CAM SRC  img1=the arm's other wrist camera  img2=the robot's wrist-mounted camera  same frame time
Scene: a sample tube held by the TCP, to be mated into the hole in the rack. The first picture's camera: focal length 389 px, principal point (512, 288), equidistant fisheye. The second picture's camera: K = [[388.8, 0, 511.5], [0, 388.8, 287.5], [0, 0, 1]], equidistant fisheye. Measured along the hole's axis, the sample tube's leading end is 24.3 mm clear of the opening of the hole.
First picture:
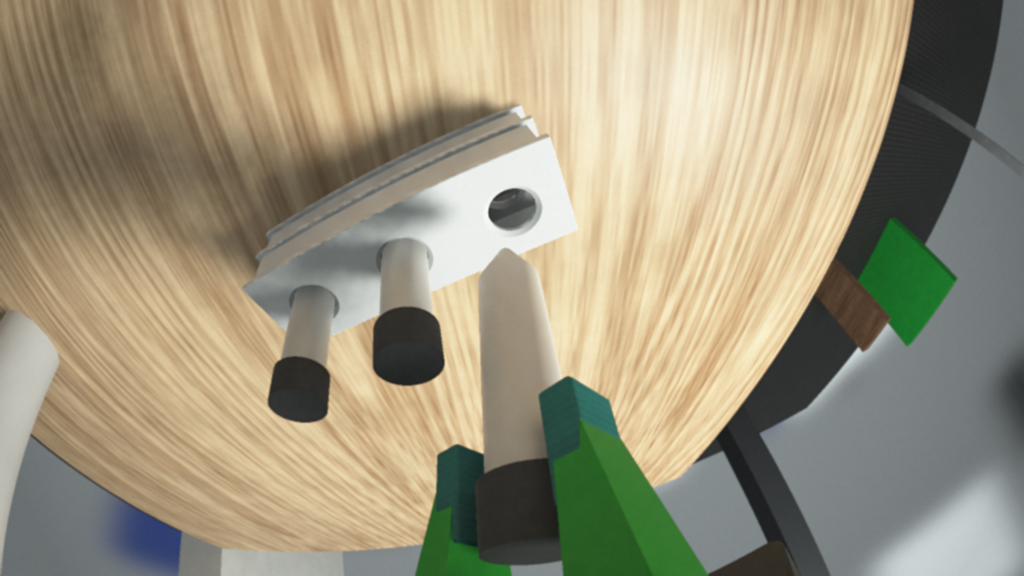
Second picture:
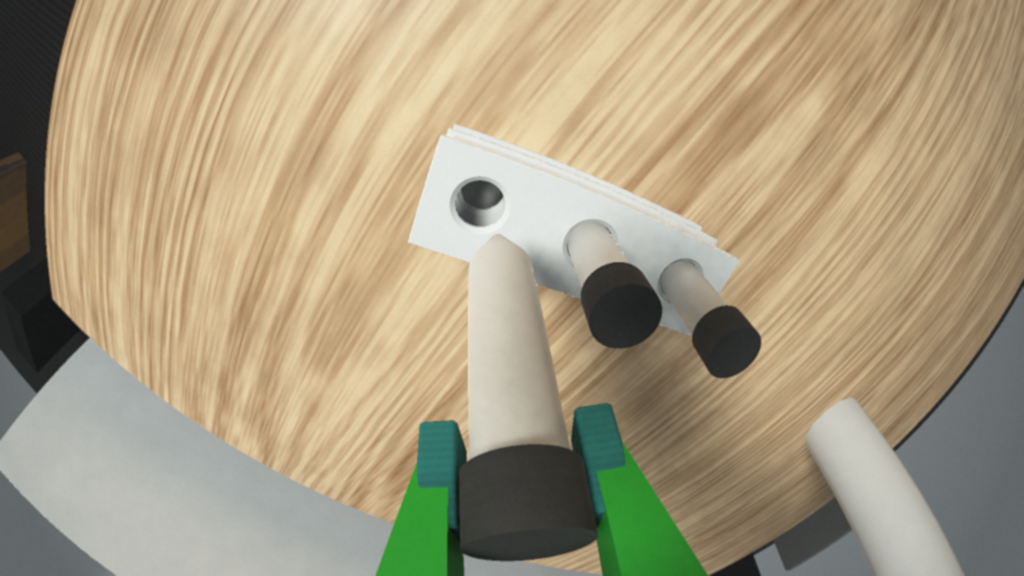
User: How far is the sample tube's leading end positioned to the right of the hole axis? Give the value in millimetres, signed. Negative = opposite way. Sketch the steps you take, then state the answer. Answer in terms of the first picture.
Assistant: Tip at (505, 253), hole at (513, 212)
Gap along the axis ≈ 24.3 mm
Pushed straight in, it lands at (492, 217)
Its miss has a component of 21.0 px to the left
Scale that way ≈ 2.51 px/mm
Offset = 21.0 / 2.51 = 8.4 mm
Final answer: -8.4
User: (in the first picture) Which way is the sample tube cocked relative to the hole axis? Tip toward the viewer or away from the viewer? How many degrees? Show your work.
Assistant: If it were straight, the sample tube would be seen about 39° from end-on
It's seen about 33° from end-on
Its rear end leans 39 - 33 = 6° toward the viewer, so its tip points away from the viewer
Final answer: 6° away
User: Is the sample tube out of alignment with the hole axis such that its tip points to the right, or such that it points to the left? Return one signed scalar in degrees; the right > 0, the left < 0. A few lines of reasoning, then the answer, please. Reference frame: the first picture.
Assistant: Tip at (505, 253)
50 mm back along its center line: (519, 363)
If it were straight, that would be at (545, 368)
The difference has a component of 21.9 px to the left
At about 3.92 px/mm, that's 21.9 / 3.92 = 5.6 mm
Its rear end leans asin(5.6 / 50) = 6° that way, so its tip points to the right
Final answer: 6
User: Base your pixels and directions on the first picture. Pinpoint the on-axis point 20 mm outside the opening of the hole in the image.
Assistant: (525, 240)
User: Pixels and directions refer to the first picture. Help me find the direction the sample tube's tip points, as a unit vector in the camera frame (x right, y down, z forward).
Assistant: [-0.08, -0.62, 0.78]
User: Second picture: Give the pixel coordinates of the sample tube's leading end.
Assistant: (497, 239)
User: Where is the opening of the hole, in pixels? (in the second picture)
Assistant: (479, 205)
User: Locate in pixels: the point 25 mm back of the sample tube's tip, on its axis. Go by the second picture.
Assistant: (502, 284)
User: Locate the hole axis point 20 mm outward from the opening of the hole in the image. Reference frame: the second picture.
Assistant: (476, 223)
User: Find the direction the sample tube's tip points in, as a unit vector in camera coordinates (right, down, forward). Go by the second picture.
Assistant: [-0.08, -0.62, 0.78]
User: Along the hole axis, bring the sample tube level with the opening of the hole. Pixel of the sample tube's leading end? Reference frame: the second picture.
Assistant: (498, 216)
